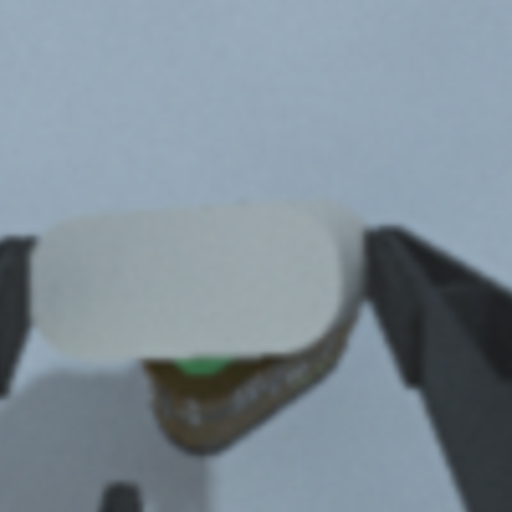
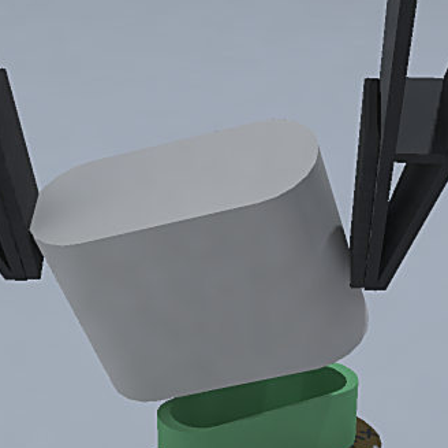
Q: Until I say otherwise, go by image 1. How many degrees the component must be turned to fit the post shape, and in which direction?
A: 33° counterclockwise
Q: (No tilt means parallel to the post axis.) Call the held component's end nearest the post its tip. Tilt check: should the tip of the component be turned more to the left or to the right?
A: left
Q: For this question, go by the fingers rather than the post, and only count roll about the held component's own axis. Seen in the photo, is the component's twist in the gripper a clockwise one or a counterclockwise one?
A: It's a counterclockwise twist.
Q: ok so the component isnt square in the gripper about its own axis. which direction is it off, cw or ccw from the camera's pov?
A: ccw
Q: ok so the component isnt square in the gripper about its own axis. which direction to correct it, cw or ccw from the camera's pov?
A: cw
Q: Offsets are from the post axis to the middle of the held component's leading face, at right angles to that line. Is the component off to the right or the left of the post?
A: It's off to the left.
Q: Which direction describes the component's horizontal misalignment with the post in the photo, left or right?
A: Left
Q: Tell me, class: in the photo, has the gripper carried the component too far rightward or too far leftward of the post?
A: It has carried it too far leftward.
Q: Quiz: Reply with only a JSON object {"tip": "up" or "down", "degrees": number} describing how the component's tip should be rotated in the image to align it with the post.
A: {"tip": "down", "degrees": 18}
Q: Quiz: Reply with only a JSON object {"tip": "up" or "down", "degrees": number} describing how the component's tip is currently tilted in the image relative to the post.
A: {"tip": "up", "degrees": 18}
